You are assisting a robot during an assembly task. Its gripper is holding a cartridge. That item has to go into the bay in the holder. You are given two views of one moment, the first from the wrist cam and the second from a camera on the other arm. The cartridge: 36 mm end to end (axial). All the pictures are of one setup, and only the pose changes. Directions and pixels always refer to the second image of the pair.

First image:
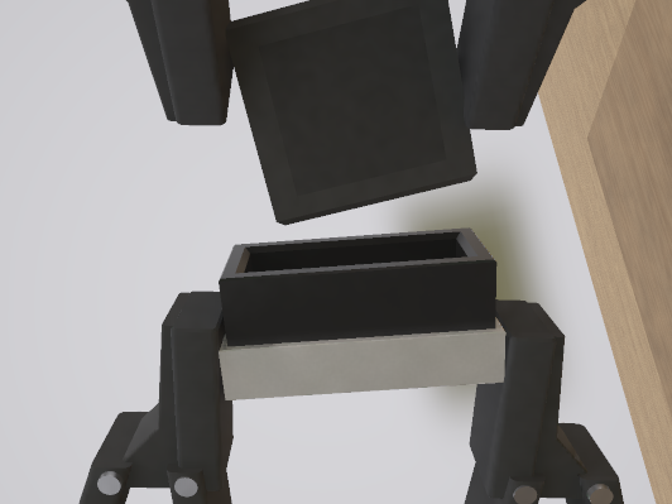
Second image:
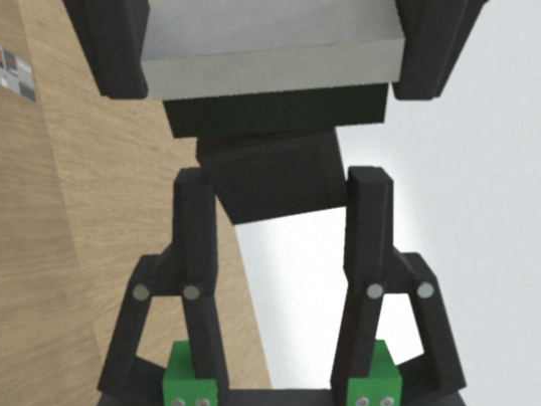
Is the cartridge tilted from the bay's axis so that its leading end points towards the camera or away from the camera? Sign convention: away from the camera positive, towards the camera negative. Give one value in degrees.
-1.4
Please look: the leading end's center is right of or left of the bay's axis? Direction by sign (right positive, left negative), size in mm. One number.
-4.6
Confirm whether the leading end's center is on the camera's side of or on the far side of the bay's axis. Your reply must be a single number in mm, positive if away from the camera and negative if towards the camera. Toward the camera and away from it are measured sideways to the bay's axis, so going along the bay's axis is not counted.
1.4
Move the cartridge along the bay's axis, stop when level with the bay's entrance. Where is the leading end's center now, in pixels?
[257, 99]

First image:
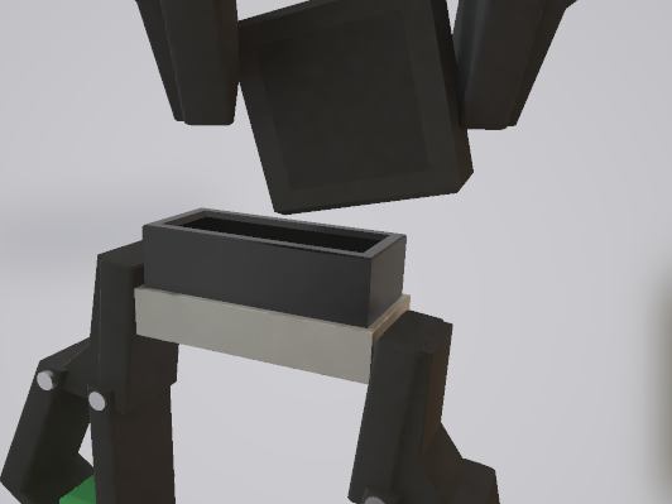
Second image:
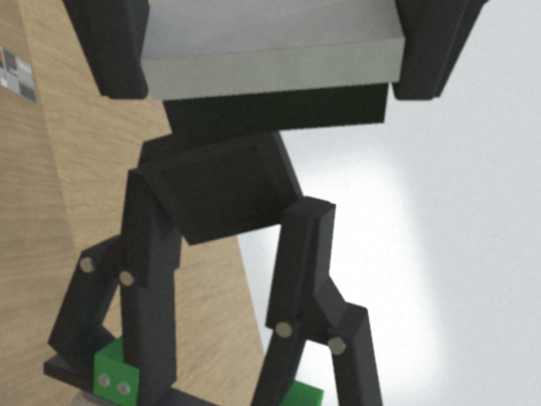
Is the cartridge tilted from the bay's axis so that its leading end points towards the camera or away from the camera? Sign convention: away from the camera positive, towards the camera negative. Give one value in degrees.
9.9
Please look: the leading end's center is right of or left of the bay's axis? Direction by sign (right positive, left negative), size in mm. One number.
-20.3
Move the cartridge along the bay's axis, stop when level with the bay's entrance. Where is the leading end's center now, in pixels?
[194, 107]

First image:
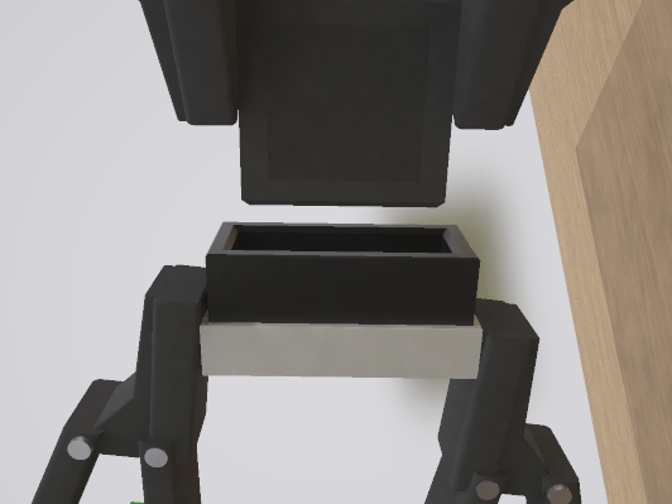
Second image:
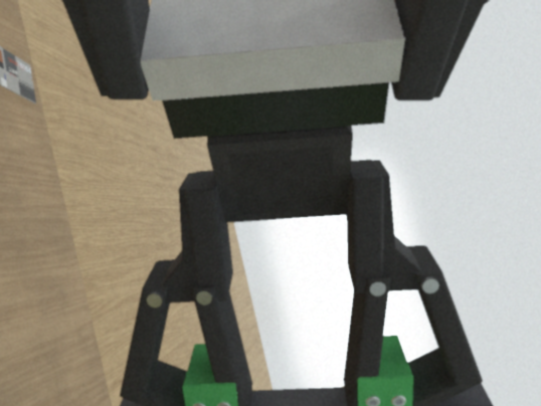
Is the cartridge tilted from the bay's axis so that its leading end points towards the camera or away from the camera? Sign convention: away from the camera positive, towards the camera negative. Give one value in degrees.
0.0
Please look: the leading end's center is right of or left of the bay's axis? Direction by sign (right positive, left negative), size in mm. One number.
0.0
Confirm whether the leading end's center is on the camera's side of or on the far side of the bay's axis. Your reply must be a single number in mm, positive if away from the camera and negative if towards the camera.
0.0
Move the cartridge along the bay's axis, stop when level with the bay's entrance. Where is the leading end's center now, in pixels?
[276, 100]

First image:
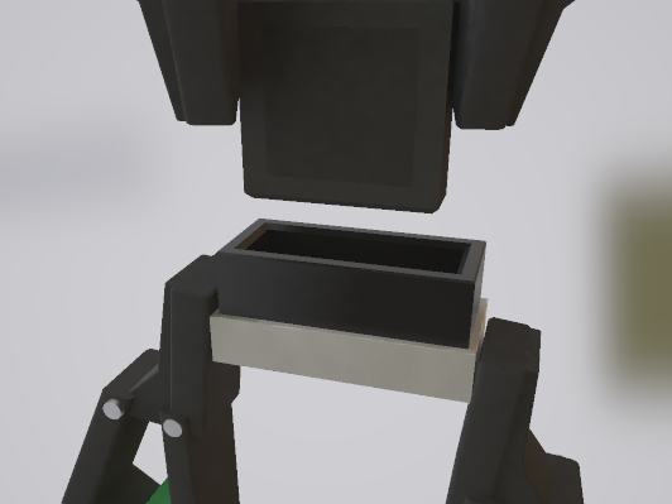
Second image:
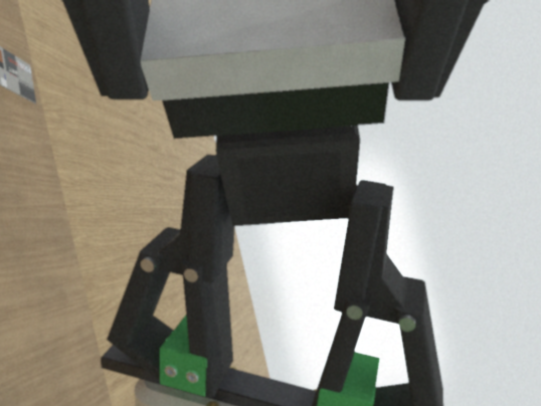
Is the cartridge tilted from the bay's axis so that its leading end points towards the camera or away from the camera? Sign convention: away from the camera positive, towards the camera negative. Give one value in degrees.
0.0
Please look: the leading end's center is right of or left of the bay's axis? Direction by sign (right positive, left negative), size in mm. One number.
2.0
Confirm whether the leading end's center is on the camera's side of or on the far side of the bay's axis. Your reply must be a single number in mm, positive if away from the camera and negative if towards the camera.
-0.2
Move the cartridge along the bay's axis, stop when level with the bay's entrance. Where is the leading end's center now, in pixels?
[284, 100]

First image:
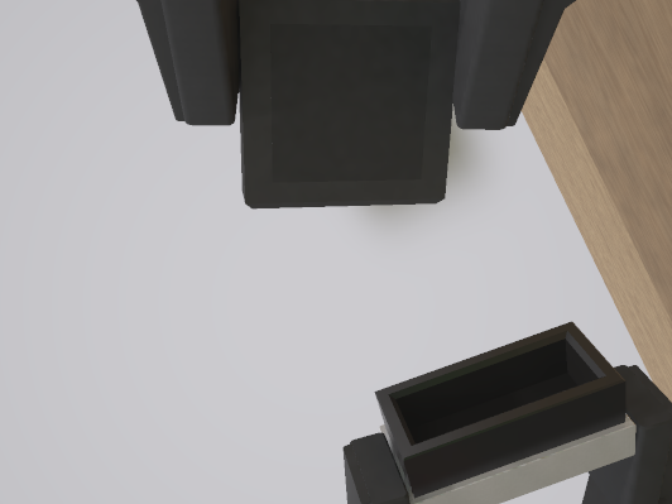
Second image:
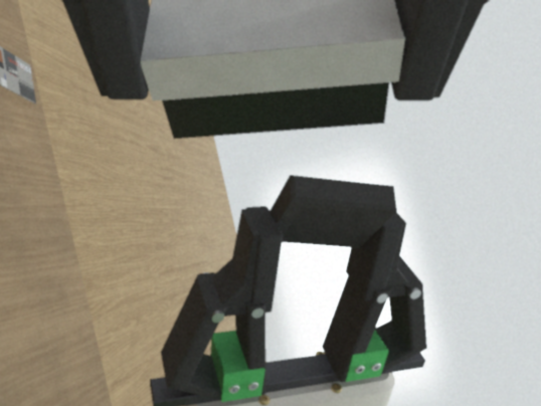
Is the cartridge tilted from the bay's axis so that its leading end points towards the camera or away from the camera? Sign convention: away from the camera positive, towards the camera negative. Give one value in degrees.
-10.7
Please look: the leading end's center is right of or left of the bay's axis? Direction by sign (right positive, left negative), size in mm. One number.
19.3
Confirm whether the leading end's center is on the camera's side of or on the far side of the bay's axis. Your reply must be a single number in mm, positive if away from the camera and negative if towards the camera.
12.0
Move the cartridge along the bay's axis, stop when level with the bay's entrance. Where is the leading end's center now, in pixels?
[352, 66]

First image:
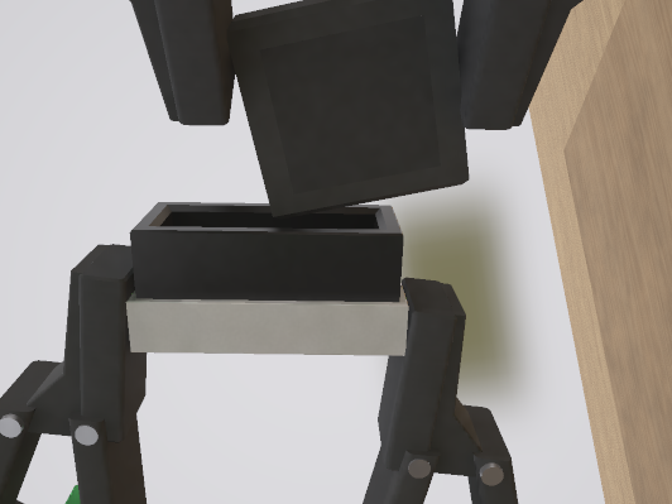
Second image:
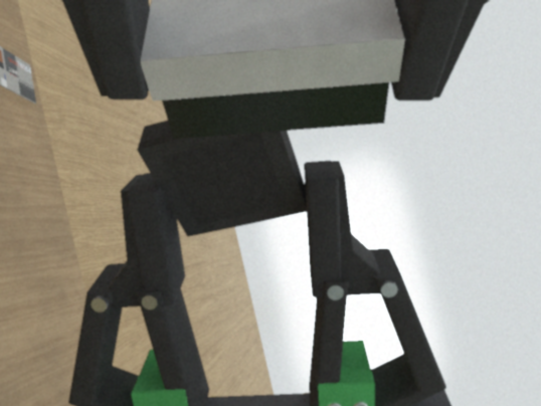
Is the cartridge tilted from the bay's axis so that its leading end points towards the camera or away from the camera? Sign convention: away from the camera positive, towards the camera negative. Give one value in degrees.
11.0
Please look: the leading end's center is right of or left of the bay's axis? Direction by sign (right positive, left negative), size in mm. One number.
-18.9
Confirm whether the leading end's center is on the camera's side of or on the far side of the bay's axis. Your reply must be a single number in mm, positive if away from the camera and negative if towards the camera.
3.1
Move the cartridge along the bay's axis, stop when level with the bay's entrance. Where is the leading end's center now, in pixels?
[200, 104]
